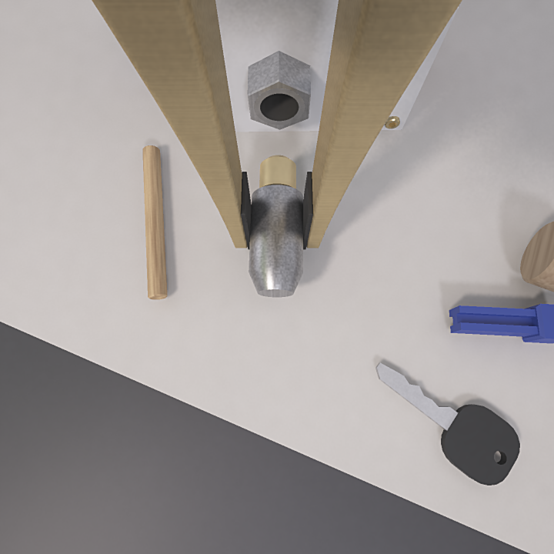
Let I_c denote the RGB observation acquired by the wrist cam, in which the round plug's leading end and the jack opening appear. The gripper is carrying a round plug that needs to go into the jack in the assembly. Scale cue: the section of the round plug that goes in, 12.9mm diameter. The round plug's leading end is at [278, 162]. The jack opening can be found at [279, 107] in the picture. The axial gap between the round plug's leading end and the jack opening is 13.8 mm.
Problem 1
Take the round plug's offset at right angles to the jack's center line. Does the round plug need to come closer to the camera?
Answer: Yes.
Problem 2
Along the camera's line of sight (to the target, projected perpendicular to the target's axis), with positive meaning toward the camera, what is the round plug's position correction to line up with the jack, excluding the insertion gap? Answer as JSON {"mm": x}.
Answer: {"mm": 11}
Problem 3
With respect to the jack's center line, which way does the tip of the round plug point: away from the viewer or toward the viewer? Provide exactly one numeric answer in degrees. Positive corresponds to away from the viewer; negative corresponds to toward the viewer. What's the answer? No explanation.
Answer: 0
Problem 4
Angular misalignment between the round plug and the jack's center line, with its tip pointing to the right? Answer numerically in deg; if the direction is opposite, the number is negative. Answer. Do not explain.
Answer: 1
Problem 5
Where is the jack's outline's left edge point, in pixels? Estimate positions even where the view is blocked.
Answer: [260, 107]
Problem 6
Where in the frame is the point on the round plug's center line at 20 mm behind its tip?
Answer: [277, 213]
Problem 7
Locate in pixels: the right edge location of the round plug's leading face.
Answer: [290, 162]
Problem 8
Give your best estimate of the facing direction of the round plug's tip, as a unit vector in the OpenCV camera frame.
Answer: [0.02, -0.96, 0.26]
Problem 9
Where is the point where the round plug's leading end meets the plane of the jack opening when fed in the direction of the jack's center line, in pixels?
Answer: [278, 129]
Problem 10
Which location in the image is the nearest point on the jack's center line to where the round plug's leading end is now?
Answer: [279, 143]
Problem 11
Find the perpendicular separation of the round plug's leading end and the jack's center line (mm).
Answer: 11
